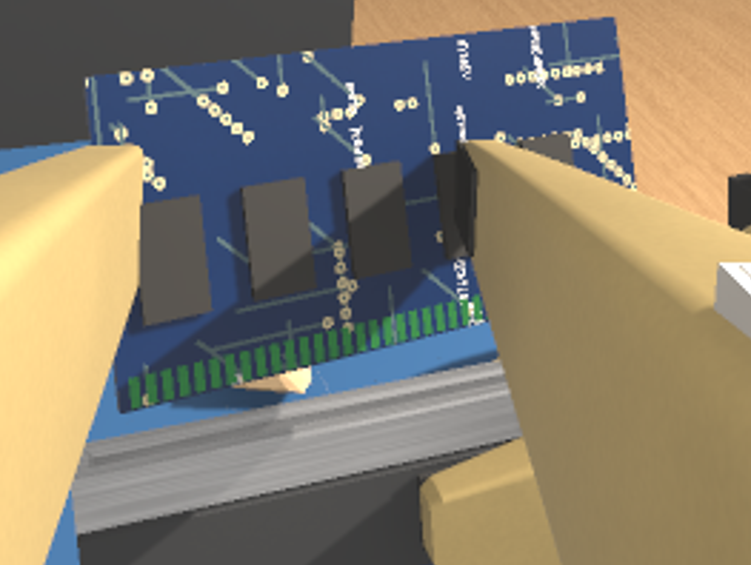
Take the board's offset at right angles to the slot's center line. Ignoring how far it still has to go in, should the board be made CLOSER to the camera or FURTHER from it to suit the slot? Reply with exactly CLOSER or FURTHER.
CLOSER

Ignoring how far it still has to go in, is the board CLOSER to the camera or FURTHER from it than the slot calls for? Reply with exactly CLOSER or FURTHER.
FURTHER

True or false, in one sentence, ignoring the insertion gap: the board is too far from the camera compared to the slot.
True, it is too far from the camera.

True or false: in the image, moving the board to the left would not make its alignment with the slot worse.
True

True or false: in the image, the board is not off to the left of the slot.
True

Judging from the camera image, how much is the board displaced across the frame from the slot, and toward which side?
1.5 mm toward the right

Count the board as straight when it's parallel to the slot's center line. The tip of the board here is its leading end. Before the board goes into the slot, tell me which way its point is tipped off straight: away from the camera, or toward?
Toward

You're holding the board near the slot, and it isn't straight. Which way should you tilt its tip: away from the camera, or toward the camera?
away

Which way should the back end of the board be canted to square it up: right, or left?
It should be canted right.

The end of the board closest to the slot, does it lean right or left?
It leans right.
